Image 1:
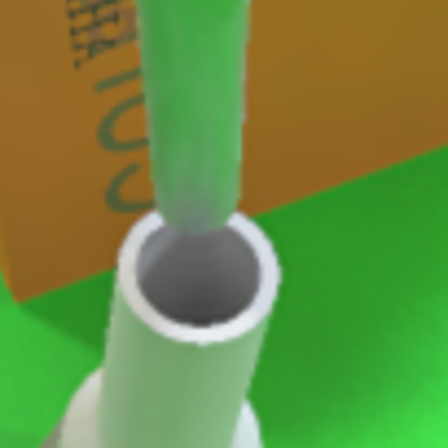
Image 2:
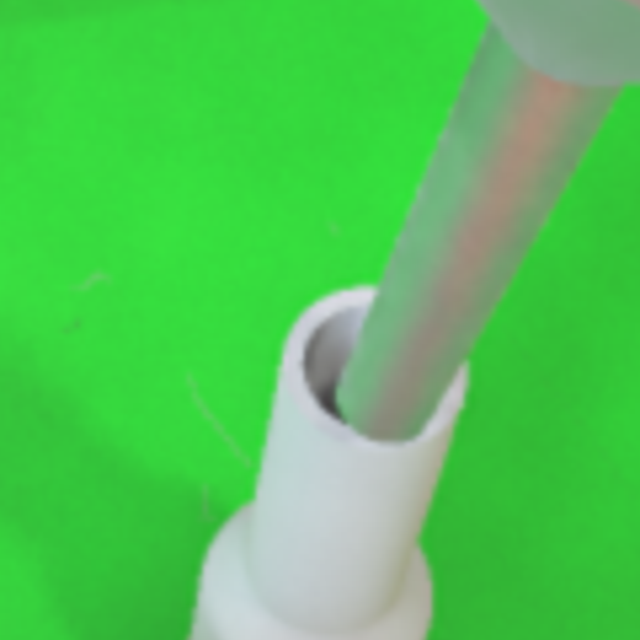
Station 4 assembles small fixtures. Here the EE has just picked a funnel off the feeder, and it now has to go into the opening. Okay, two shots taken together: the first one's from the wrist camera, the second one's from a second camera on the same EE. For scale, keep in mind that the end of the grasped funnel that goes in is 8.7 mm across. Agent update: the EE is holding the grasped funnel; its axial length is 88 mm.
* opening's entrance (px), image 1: (197, 271)
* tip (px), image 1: (196, 197)
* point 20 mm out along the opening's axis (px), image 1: (224, 152)
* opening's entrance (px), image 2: (375, 367)
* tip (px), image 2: (384, 400)
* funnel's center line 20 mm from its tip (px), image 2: (460, 246)
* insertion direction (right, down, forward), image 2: [-0.09, 0.47, 0.88]
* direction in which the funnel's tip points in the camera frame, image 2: [-0.20, 0.46, 0.86]
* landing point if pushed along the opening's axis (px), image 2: (377, 428)
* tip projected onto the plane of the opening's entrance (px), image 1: (191, 220)
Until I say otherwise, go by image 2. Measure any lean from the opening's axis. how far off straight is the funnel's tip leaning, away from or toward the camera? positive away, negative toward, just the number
-2°
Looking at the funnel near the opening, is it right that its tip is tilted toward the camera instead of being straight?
Yes
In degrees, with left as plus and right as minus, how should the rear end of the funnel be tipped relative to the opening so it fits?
+6°
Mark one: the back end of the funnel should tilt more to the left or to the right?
left
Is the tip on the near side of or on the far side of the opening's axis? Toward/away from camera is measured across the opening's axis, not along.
near side
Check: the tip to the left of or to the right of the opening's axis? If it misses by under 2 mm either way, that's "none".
none
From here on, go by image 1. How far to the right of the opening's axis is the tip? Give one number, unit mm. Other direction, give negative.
-1
